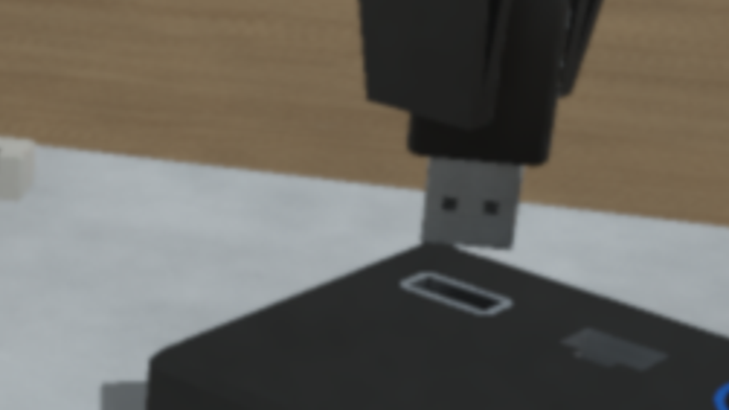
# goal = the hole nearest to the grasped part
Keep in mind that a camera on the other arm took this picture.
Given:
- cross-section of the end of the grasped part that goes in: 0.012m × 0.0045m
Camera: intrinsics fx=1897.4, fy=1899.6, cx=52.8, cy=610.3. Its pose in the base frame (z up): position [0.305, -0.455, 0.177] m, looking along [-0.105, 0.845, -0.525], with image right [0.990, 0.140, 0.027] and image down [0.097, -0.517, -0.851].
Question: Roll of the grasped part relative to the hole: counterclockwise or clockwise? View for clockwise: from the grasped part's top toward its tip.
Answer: Counterclockwise

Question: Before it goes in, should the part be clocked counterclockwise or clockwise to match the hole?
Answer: clockwise

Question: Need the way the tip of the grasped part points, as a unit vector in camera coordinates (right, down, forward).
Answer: [0.00, 0.84, 0.55]

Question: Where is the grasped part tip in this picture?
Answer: [466, 240]

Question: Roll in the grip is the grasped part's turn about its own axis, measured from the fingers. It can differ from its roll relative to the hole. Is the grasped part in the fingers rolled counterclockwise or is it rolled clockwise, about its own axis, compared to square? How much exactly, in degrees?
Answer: Counterclockwise, 29°

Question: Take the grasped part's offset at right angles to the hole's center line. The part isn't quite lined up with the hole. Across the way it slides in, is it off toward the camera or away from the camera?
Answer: toward

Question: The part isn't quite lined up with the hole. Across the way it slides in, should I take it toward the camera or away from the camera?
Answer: away

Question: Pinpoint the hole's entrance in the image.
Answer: [455, 293]

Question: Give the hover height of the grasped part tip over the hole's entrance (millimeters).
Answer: 9 mm

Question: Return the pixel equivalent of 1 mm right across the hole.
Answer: 7.5

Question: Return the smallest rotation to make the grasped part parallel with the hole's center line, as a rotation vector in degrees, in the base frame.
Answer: [-2, 2, 0]

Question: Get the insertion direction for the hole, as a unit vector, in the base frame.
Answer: [0.00, 0.00, -1.00]

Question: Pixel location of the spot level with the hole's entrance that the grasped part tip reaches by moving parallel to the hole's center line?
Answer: [457, 304]

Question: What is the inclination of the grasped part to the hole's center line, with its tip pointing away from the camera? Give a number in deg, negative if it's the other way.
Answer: 2

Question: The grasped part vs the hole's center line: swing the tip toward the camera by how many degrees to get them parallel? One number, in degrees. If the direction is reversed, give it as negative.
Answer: 2

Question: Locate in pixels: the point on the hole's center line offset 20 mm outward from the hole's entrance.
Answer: [476, 150]

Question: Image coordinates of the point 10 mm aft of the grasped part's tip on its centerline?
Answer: [475, 167]

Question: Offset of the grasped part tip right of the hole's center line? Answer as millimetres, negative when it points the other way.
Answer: 0
